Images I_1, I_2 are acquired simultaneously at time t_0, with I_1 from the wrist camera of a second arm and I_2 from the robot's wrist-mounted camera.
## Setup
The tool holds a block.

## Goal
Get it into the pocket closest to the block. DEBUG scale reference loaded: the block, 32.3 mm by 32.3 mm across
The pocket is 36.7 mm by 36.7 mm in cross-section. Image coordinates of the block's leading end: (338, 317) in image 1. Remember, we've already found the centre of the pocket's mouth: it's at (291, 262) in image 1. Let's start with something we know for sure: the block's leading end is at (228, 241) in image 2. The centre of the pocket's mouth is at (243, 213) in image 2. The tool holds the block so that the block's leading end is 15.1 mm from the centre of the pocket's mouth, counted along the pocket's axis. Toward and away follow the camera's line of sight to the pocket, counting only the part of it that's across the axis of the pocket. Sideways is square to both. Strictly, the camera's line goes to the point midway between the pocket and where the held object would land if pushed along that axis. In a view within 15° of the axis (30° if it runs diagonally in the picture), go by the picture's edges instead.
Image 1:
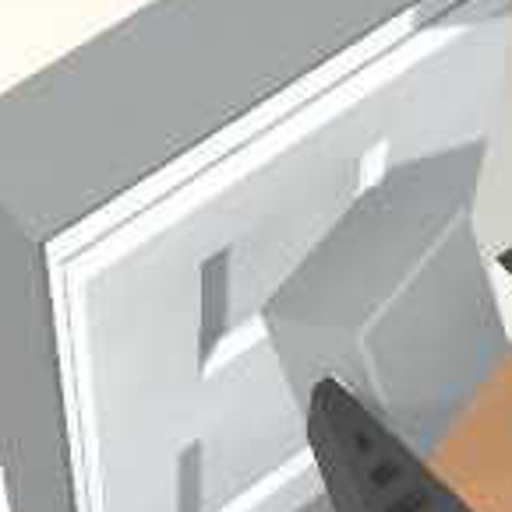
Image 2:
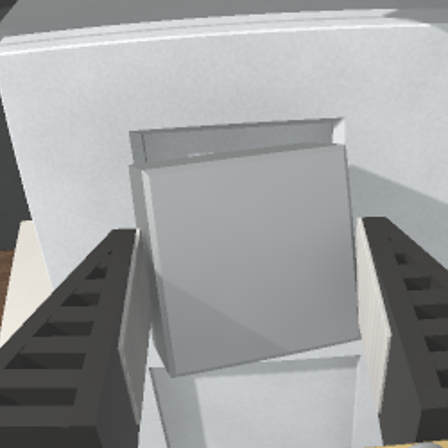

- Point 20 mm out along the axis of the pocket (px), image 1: (367, 340)
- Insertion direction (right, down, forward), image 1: [-0.60, -0.66, 0.45]
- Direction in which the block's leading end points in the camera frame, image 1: [-0.71, -0.17, 0.68]
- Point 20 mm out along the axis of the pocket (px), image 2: (245, 277)
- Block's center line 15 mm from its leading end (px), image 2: (250, 255)
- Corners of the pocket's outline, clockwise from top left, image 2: (140, 139), (334, 127), (332, 276), (164, 287)
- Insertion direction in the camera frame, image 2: [-0.04, -0.57, 0.82]
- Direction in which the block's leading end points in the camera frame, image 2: [-0.28, -0.11, 0.95]
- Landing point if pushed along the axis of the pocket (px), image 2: (227, 195)
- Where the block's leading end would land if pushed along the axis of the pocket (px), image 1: (280, 257)
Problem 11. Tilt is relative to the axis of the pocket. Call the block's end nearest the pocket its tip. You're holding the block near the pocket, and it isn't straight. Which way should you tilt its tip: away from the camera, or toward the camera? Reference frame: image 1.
toward
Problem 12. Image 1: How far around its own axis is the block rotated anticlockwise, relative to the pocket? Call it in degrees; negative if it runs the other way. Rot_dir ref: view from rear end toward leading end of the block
-1
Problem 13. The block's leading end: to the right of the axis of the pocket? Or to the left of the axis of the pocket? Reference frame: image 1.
Left
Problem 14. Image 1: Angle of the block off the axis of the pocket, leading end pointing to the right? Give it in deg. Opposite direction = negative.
-25
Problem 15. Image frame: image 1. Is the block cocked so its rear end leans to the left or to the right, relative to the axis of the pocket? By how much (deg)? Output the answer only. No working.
25 degrees right
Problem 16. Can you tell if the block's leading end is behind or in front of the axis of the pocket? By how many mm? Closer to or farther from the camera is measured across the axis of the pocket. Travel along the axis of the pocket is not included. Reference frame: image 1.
5.2 mm in front
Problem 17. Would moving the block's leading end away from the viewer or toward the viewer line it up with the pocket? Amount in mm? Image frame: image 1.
5.2 mm away
